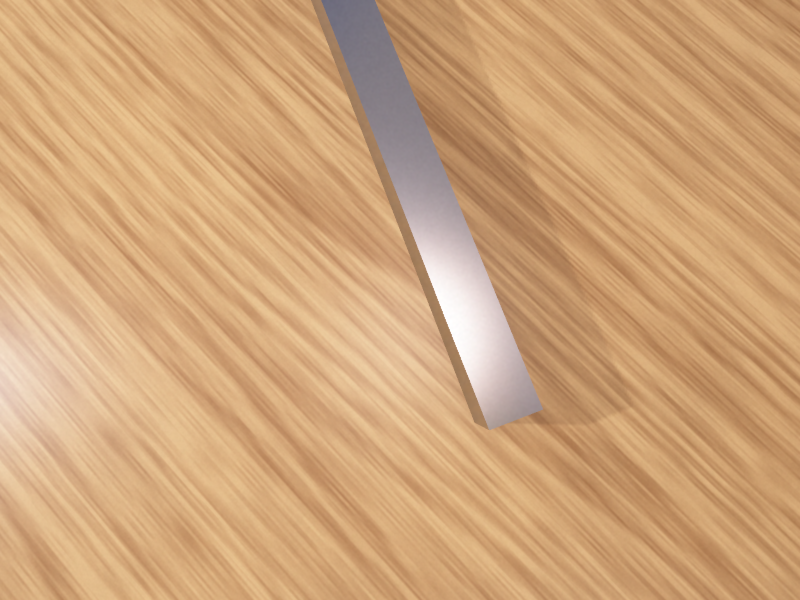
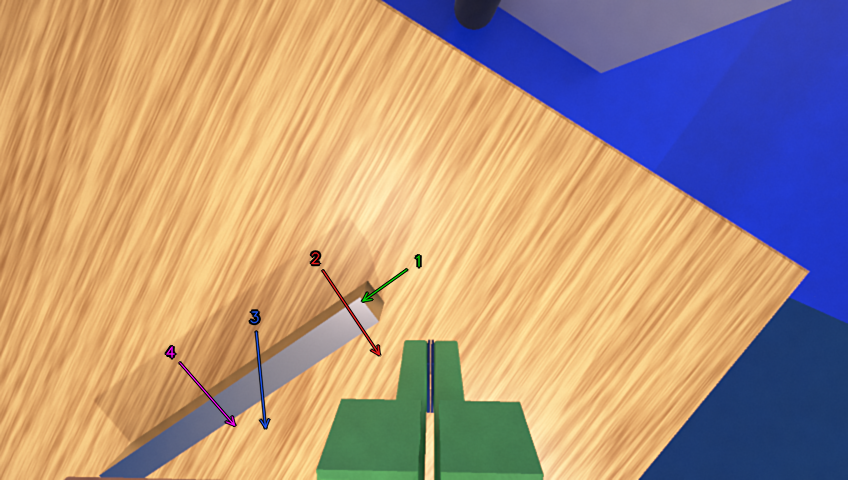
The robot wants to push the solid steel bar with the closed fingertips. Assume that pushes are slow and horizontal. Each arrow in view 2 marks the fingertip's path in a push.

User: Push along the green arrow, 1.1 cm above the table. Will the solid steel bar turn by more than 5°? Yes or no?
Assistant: No
